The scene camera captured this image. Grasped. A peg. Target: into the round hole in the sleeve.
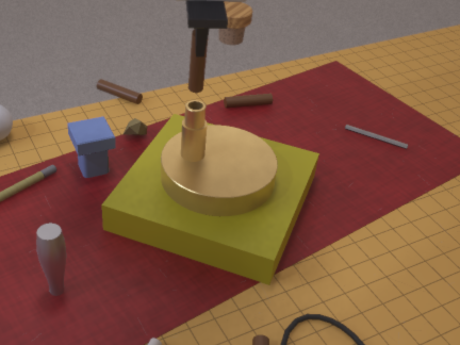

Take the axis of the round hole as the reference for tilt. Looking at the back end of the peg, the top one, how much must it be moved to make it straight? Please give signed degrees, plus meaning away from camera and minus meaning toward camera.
+10°
